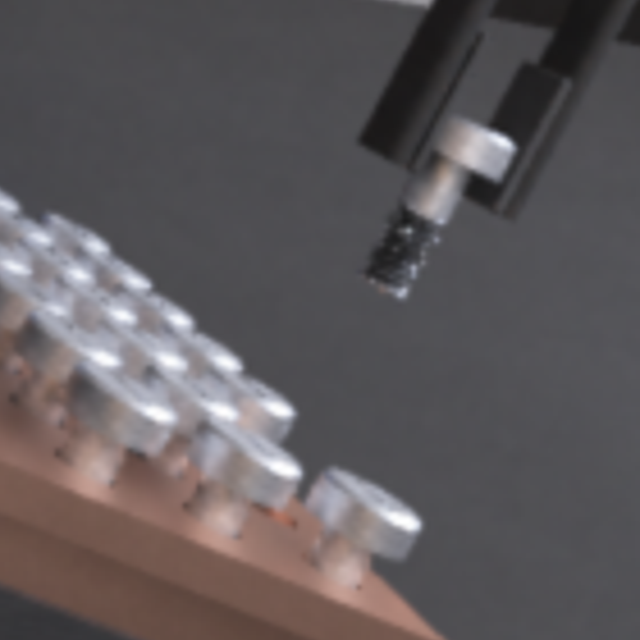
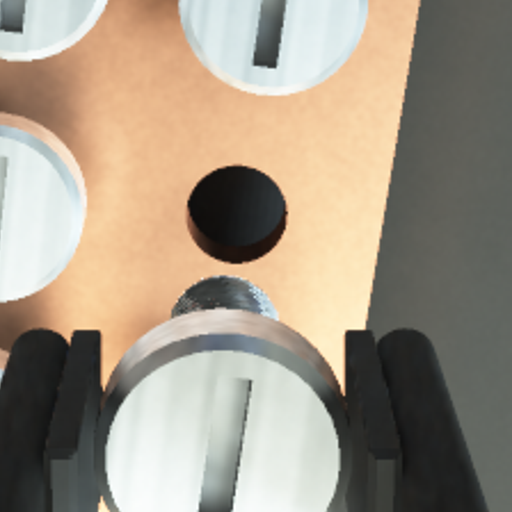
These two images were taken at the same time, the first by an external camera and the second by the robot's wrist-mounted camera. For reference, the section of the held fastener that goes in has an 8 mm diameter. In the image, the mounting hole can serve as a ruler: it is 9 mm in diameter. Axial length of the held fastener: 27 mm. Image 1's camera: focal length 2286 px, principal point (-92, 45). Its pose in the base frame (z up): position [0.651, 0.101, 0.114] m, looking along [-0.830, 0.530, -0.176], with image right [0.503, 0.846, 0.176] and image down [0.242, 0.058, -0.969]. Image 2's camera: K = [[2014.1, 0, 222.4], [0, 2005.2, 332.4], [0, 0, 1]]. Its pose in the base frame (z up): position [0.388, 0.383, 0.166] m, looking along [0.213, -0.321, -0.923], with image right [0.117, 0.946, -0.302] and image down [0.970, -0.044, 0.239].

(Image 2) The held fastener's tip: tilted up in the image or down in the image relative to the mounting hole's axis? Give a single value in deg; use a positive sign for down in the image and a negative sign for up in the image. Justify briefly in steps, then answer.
Tip at (223, 325)
20 mm back along its center line: (223, 419)
If it were straight, that would be at (223, 419)
The difference has a component of 0.0 px down in the image
At about 15.27 px/mm, that's 0.0 / 15.27 = 0.0 mm
Its back end leans asin(0.0 / 20) = 0° that way
So: 0
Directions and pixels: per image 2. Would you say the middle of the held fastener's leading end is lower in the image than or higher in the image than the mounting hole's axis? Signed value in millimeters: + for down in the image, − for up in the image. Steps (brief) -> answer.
Tip at (223, 325), mounting hole at (236, 214)
Gap along the axis ≈ 36.6 mm
Pushed straight in, it lands at (223, 206)
Its miss has a component of 8.6 px up in the image
Scale that way ≈ 10.97 px/mm
Offset = 8.6 / 10.97 = 0.8 mm
So: -0.8
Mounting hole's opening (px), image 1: (270, 510)
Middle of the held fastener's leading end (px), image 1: (380, 286)
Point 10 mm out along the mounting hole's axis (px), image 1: (302, 451)
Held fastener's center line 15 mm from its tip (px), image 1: (429, 196)
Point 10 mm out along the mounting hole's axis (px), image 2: (237, 243)
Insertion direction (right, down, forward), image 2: [0.00, -0.29, 0.96]
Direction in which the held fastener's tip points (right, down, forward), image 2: [0.00, -0.29, 0.96]
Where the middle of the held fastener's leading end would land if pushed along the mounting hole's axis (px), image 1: (262, 506)
